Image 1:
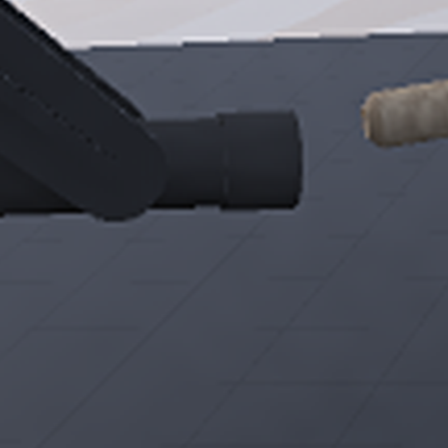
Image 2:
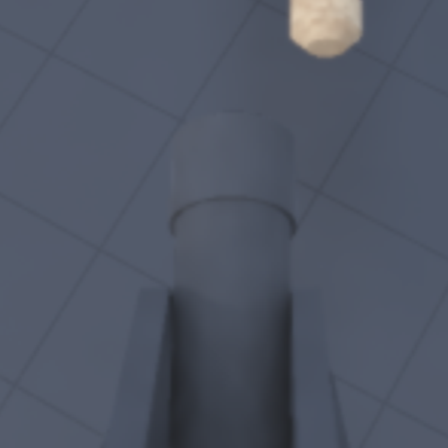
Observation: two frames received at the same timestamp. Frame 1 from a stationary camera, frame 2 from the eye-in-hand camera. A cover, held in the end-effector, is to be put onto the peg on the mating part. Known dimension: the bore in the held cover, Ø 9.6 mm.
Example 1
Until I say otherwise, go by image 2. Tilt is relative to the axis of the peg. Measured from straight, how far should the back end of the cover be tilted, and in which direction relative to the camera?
8°, away from the camera
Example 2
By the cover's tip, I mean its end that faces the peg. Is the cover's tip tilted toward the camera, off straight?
No.
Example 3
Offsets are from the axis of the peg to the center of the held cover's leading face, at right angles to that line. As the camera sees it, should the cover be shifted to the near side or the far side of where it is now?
the near side
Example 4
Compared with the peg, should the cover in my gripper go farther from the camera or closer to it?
It should go closer to the camera.
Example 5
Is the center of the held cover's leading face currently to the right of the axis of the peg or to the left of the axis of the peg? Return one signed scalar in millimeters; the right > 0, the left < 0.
-11.6
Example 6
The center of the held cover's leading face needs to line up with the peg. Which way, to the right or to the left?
right
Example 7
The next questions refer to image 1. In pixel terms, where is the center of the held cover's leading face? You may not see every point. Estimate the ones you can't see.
[294, 159]
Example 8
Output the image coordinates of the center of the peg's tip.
[365, 123]
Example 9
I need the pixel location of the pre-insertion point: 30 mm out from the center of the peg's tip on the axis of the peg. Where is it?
[176, 155]
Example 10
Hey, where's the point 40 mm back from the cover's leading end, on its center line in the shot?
[44, 169]
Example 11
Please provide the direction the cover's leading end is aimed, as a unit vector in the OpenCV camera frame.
[0.97, -0.03, 0.25]
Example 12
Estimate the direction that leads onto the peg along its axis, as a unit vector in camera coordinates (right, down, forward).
[0.96, -0.16, 0.21]
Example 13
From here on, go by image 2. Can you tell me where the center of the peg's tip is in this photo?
[326, 47]
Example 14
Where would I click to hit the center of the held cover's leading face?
[234, 143]
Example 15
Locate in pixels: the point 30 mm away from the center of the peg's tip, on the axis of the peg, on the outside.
[328, 274]
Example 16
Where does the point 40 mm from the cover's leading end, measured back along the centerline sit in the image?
[230, 441]
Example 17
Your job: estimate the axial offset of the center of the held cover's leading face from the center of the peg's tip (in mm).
10.1 mm
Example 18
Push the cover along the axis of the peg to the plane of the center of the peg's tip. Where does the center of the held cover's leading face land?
[235, 71]
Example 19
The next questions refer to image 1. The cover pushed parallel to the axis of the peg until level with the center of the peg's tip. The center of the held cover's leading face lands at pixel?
[355, 148]
